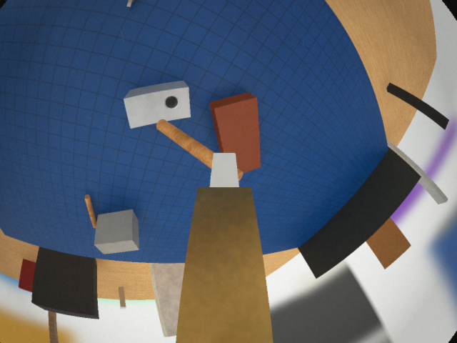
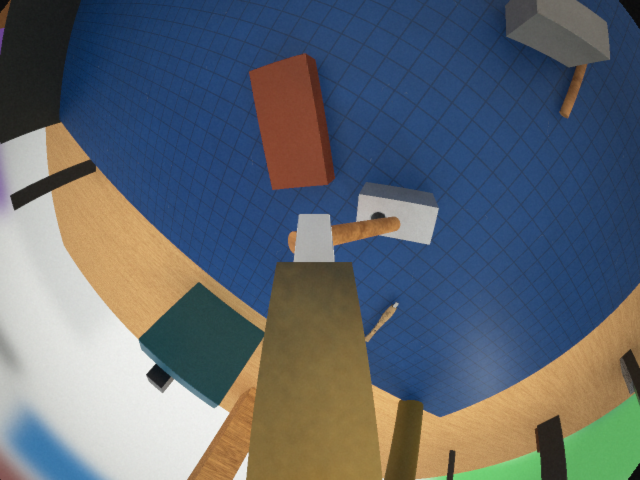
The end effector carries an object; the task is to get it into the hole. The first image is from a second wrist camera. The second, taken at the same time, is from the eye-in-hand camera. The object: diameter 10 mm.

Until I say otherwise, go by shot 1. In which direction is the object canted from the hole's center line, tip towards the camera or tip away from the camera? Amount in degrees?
Towards, 10°
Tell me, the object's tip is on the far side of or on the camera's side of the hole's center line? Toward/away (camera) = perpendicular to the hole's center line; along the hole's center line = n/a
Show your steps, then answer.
Shot 1: tip at (161, 124), hole at (171, 102)
Shot 2: tip at (394, 223), hole at (378, 219)
Let g be the gap along the axis, d the offset away from shot 1's camera, and s the offset to the right in shot 1
s ≈ -12.0 mm
In shot 1 it looks 15.8 mm out along the axis: 0.29 g + 0.95 d + 0.12 s = 15.8
In shot 2 it looks 0.0 mm out along the axis: 0.38 g - 0.92 d + 0.08 s = 0.0
Solving: g = 26.7 mm, d = 10.0 mm
=> Far side
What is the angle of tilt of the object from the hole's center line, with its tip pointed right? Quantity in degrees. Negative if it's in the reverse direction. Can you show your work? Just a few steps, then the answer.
Tip at (161, 124)
50 mm back along its center line: (201, 152)
If it were straight, that would be at (163, 156)
The difference has a component of 39.2 px right
At about 1.53 px/mm, that's 39.2 / 1.53 = 25.6 mm
Its rear end leans asin(25.6 / 50) = 31° that way, so its tip points left
=> -31
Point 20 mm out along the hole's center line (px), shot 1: (173, 108)
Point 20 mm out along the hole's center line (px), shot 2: (375, 230)
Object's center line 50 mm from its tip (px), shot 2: (344, 233)
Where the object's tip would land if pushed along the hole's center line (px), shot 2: (395, 210)
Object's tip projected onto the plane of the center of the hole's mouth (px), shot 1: (160, 114)
